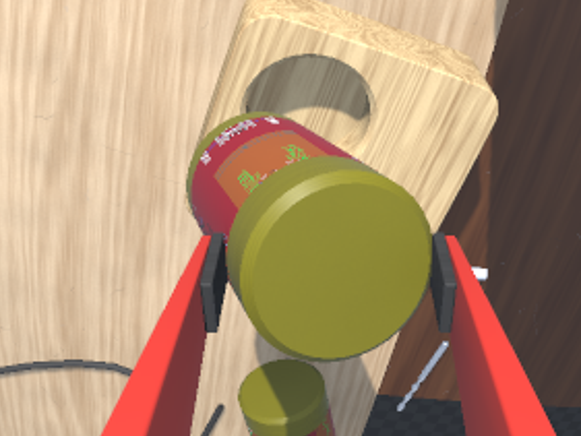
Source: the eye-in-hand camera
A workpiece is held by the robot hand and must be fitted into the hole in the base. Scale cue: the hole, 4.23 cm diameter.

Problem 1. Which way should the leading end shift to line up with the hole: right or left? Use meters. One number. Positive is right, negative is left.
0.0164
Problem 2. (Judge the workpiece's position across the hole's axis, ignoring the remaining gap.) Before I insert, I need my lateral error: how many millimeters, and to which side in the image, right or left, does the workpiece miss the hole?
16.4 mm, left
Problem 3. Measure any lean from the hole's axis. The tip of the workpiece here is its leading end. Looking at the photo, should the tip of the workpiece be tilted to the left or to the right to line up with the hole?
To the right.
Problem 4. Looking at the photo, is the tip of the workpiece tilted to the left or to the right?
To the left.
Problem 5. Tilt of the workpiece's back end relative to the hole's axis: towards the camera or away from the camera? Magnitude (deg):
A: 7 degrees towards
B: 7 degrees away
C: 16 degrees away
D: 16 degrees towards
D
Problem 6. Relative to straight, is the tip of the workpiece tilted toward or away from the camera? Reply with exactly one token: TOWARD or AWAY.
AWAY
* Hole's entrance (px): (308, 118)
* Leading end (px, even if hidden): (256, 181)
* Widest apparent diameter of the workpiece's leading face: 128 px
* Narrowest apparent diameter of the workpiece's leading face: 120 px
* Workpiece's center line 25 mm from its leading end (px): (279, 205)
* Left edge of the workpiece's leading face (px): (192, 186)
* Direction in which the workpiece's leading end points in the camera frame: [-0.33, -0.23, 0.92]
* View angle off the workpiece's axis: 20 degrees
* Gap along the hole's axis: 0.0398 m
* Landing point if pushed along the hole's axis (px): (259, 118)
